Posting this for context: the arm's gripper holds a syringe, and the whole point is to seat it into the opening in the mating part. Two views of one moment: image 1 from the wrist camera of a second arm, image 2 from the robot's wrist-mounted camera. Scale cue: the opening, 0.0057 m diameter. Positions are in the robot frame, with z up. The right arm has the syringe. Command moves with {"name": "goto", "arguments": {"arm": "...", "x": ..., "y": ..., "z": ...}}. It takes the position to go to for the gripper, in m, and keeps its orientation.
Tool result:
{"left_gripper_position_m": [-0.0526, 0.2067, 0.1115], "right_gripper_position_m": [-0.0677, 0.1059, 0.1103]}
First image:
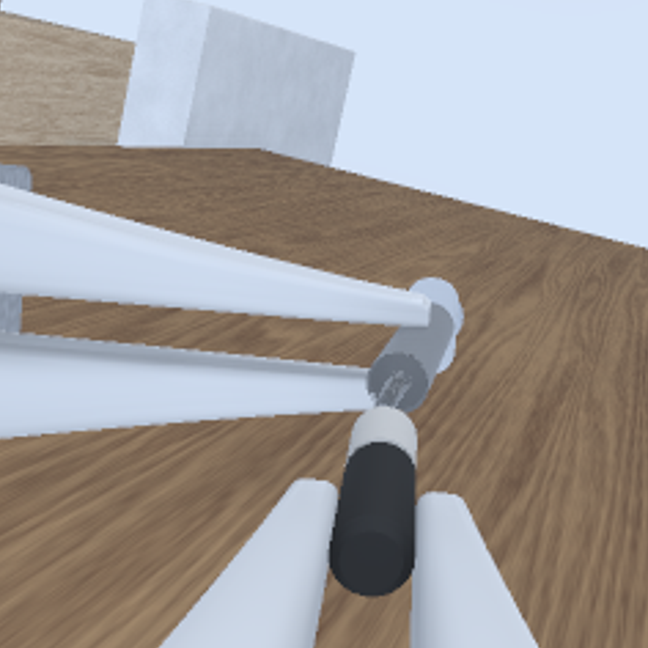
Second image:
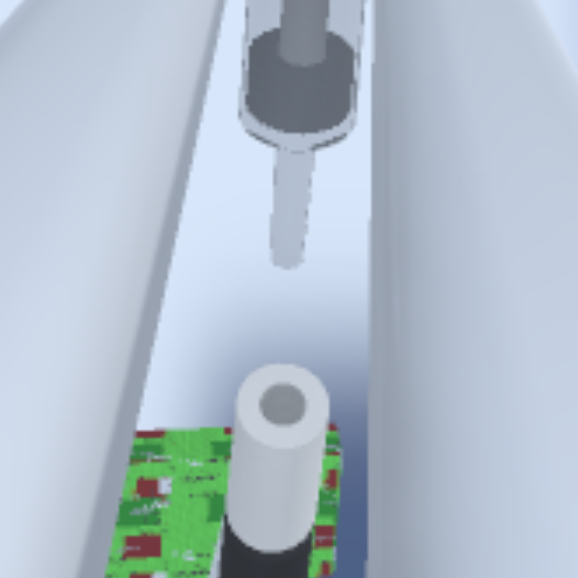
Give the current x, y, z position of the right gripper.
[-0.0677, 0.1059, 0.1103]
